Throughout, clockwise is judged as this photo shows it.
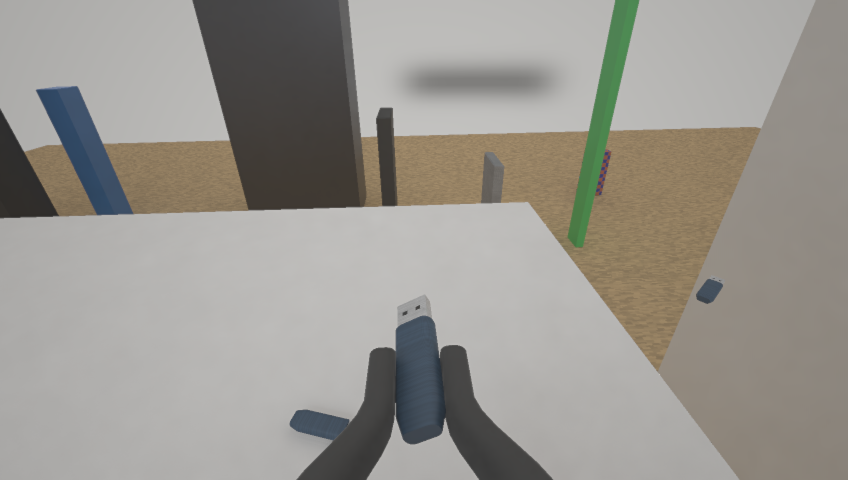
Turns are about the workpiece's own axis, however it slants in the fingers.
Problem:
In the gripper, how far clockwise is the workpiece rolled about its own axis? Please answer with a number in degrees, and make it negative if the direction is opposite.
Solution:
-27
